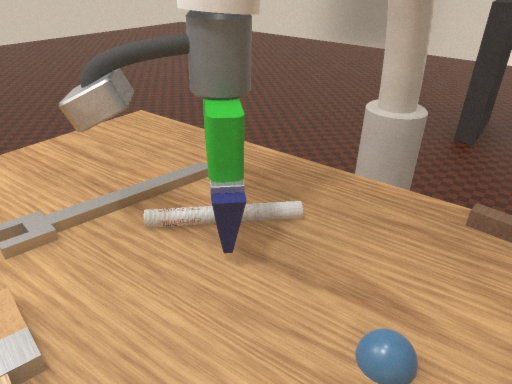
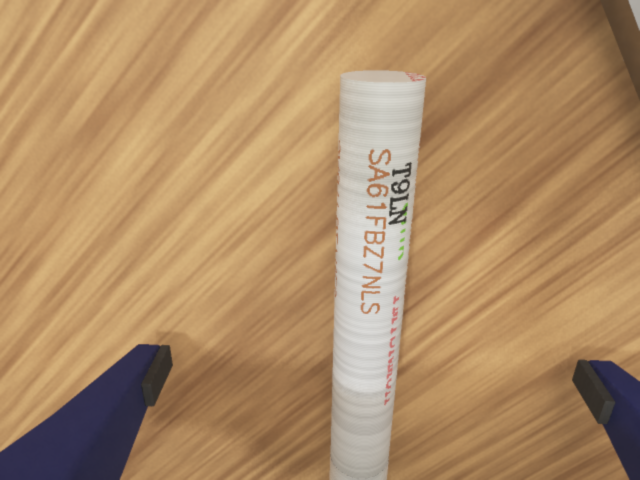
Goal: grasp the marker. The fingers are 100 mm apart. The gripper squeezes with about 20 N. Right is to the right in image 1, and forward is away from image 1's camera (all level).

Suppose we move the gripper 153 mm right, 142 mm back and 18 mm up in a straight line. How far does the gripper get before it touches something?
About 58 mm
